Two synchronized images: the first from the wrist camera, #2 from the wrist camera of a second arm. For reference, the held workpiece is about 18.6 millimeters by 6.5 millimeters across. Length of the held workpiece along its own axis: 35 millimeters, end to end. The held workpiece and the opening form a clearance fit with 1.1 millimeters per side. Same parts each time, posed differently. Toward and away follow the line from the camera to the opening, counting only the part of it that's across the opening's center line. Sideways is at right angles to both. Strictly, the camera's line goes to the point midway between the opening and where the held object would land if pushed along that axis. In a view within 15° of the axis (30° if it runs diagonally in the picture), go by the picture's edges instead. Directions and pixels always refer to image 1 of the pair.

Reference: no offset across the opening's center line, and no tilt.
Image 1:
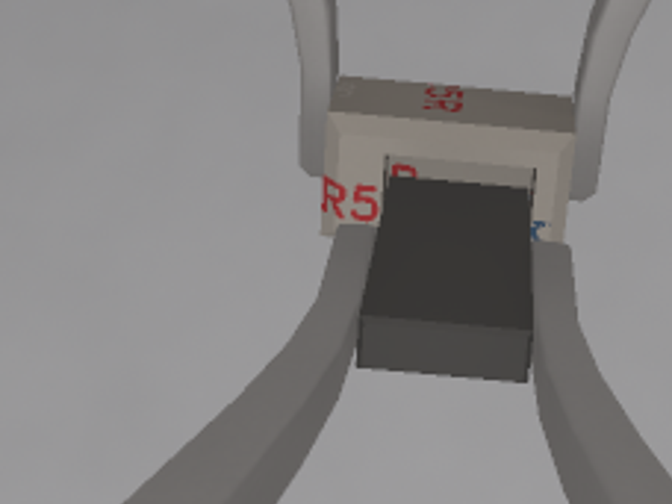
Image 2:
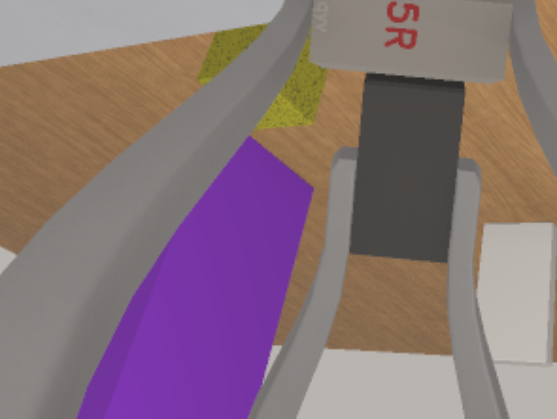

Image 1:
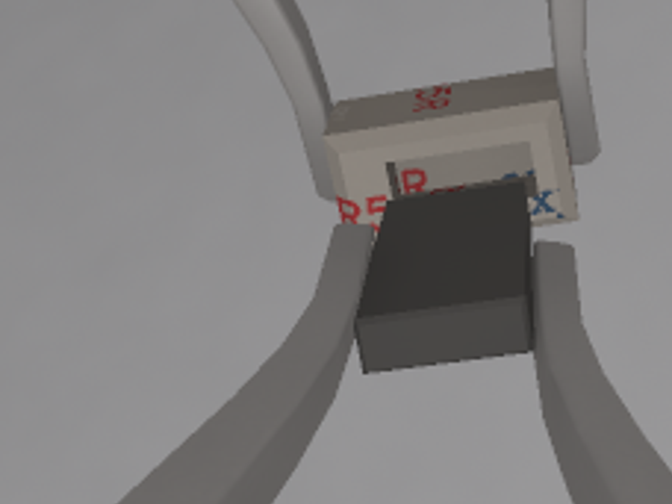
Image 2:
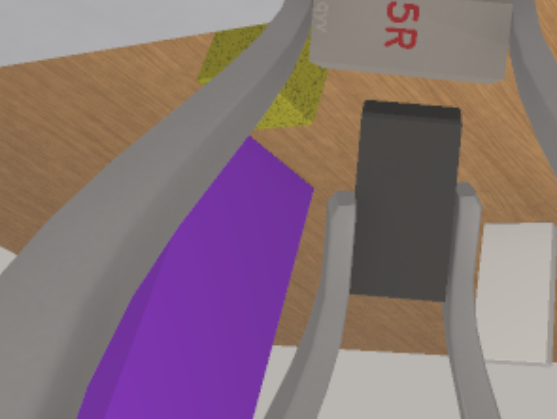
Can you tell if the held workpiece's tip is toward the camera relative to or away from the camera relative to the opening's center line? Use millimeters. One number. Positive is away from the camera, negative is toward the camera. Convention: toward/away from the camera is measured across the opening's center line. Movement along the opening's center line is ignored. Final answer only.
0.1
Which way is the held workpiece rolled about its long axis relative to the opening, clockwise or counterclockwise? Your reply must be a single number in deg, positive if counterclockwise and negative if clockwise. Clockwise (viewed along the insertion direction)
-1
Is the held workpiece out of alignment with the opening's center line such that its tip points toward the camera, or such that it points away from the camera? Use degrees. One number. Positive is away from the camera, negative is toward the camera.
4
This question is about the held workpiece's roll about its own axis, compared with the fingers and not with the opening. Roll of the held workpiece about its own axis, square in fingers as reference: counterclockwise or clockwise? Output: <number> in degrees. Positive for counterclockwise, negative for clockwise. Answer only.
14
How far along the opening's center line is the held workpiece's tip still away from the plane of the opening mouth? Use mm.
10.1 mm

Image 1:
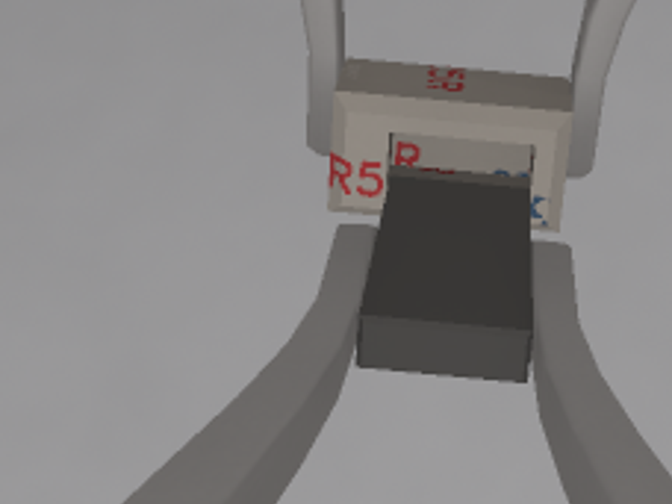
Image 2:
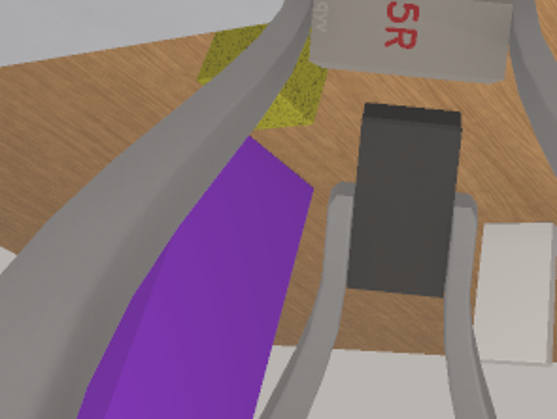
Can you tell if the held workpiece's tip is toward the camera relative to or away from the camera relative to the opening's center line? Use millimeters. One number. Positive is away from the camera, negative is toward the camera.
0.1
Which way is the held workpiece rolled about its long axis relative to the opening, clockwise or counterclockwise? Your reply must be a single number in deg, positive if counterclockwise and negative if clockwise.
0
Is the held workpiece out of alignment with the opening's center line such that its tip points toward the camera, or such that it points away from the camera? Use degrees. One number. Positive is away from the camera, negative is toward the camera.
0
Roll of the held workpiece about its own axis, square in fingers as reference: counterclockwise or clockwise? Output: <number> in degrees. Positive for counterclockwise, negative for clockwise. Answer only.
0
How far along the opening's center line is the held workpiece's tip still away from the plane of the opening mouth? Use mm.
10.9 mm

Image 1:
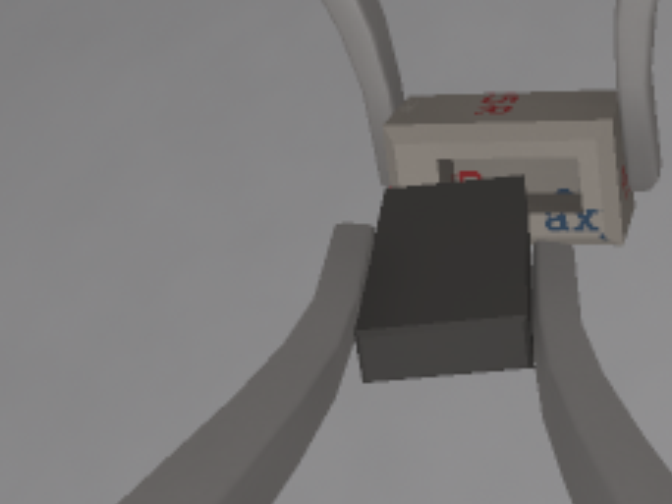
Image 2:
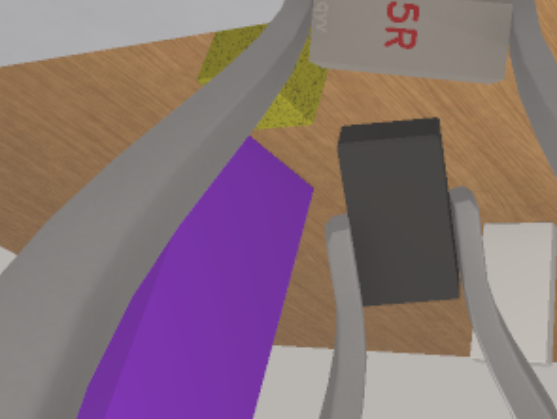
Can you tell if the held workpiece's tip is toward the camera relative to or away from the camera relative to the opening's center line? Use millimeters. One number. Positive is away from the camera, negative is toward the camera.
-0.2
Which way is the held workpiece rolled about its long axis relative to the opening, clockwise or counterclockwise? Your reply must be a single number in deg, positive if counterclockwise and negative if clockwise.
0
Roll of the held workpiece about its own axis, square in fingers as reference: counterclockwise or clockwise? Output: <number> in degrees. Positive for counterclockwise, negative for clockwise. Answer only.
12
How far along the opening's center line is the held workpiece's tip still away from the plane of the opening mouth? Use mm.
12.7 mm

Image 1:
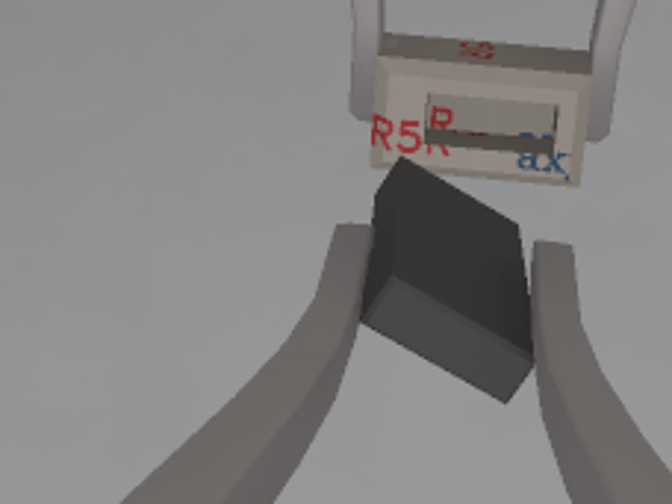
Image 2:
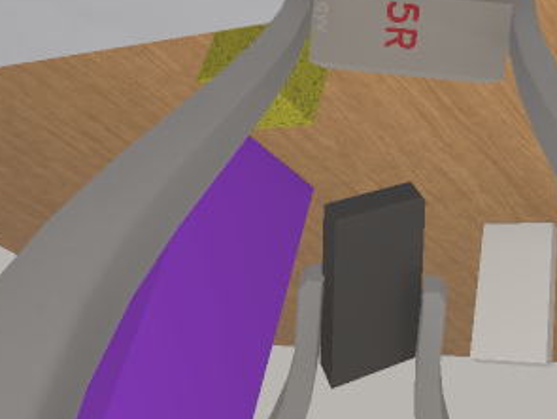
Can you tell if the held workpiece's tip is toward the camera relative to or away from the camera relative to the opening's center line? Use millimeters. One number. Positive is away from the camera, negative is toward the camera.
1.3
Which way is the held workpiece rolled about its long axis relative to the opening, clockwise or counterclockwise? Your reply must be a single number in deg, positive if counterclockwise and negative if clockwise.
-28
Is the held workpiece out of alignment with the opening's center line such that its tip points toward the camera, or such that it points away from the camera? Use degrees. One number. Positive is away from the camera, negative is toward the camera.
0
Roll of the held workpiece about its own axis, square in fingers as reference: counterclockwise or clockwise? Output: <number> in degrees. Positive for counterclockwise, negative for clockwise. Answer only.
-28
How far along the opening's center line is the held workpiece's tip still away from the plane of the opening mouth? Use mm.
30.1 mm
